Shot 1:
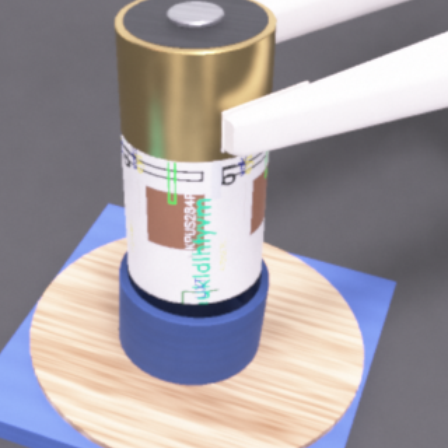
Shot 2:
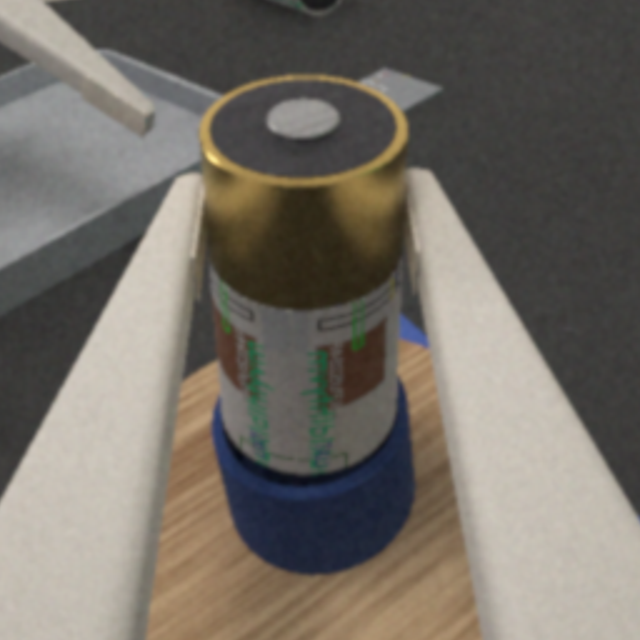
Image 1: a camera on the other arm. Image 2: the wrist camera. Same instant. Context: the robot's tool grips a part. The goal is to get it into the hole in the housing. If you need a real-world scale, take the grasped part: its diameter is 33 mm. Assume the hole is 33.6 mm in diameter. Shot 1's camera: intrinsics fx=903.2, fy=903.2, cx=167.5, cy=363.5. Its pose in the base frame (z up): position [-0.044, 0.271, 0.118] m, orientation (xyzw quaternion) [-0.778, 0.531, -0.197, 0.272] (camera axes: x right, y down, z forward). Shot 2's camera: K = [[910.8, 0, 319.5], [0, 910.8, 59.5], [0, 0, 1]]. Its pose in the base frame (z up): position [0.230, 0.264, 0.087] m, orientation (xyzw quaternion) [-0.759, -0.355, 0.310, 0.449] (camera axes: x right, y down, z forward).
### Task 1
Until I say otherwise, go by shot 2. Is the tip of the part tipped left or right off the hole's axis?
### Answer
Left
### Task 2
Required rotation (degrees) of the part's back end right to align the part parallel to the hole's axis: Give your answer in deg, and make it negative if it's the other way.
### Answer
-6
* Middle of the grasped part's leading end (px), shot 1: (194, 263)
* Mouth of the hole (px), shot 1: (194, 271)
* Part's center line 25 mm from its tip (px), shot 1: (195, 174)
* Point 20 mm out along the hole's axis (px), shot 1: (200, 206)
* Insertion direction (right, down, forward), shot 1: [-0.04, 0.69, 0.73]
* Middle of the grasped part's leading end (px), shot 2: (308, 399)
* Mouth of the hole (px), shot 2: (309, 409)
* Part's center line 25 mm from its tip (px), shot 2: (306, 298)
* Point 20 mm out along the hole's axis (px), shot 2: (296, 331)
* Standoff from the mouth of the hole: 2.6 mm
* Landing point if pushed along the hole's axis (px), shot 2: (310, 409)
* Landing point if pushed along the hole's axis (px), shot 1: (194, 271)
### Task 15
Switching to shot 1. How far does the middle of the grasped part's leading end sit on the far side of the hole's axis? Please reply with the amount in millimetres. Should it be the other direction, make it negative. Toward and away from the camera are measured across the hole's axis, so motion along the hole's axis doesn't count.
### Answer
0.2
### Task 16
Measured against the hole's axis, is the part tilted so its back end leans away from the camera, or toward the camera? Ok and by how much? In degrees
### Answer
4° away
